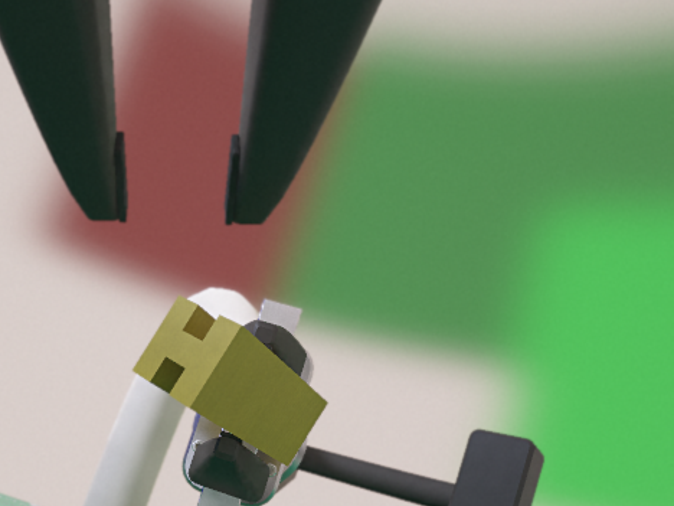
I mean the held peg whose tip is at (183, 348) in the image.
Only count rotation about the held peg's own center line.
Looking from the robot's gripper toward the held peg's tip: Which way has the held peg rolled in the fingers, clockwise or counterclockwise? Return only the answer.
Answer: counterclockwise

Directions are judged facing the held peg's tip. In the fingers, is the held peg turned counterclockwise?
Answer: no
